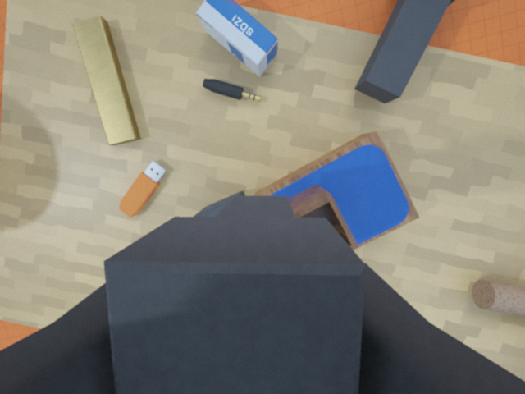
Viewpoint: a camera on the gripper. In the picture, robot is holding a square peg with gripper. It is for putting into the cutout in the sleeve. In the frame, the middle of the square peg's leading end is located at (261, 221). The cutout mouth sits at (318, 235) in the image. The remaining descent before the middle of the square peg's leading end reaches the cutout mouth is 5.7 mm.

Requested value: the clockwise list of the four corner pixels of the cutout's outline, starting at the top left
(284, 225), (329, 201), (351, 245), (307, 267)
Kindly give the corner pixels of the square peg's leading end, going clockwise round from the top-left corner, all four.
(235, 195), (287, 196), (286, 246), (235, 246)
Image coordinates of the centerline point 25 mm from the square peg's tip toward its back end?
(258, 237)
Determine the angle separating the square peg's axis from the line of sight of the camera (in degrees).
14
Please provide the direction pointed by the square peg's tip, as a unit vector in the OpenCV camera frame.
[0.03, -0.15, 0.99]
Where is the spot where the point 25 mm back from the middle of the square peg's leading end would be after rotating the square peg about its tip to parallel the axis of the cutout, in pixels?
(258, 238)
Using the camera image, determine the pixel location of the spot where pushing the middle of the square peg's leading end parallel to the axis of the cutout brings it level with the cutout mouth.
(261, 218)
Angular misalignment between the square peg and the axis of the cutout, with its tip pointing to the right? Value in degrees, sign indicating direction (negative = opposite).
0
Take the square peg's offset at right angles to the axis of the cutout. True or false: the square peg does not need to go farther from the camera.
False
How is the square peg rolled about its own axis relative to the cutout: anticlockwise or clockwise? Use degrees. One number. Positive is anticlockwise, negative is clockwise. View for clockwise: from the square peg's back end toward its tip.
-29
